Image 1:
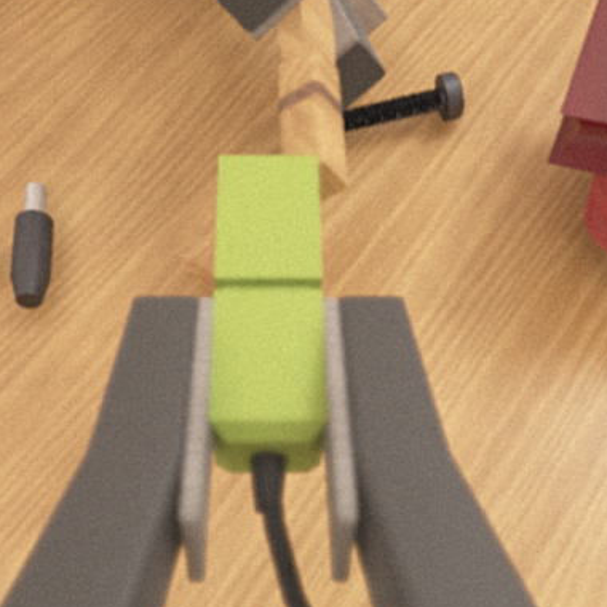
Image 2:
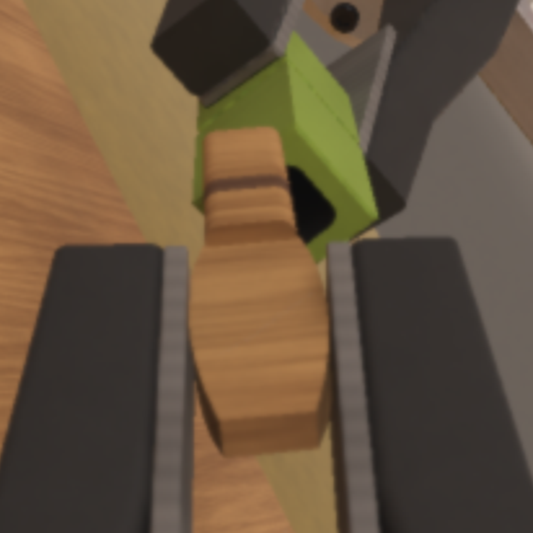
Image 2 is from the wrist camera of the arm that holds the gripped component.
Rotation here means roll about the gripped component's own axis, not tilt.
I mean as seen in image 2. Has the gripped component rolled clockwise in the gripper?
No
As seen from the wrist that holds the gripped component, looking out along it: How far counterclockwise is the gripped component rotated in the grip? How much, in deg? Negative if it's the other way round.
4
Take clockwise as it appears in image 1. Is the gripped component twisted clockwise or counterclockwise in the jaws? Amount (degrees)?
4 deg clockwise
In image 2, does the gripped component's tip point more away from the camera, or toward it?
Away
